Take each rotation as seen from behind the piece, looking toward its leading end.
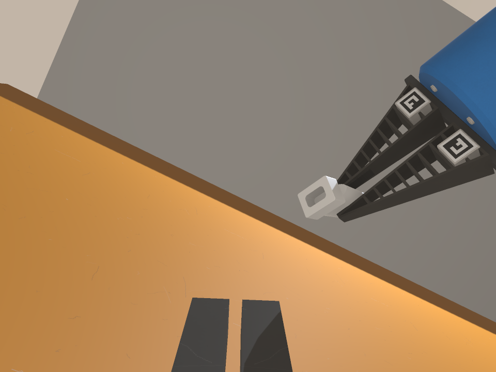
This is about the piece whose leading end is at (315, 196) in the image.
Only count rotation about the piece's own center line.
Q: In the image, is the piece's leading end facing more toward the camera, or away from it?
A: toward

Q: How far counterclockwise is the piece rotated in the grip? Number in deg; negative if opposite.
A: 12

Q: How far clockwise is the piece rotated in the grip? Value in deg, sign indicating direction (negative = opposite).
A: -12
